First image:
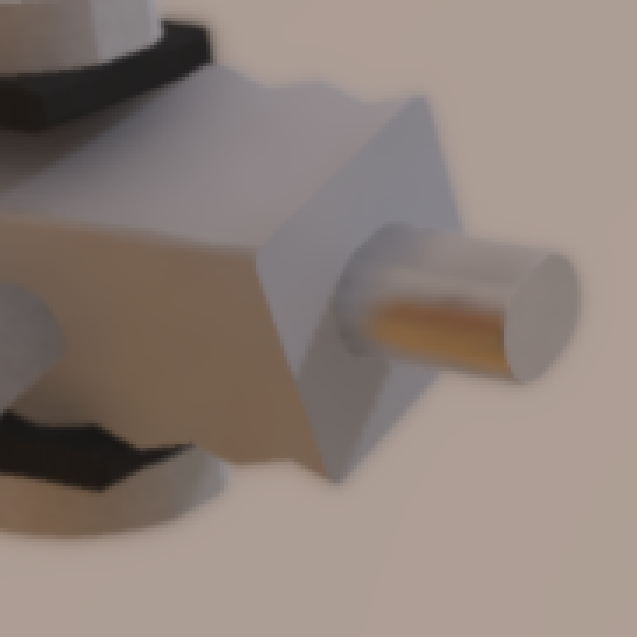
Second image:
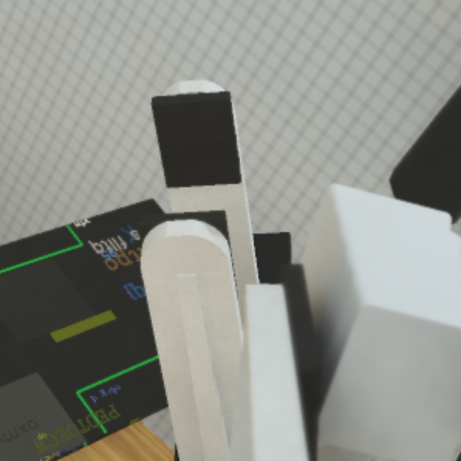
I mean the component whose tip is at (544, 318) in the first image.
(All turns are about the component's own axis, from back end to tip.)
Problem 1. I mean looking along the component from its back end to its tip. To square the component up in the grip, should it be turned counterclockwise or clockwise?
Counterclockwise
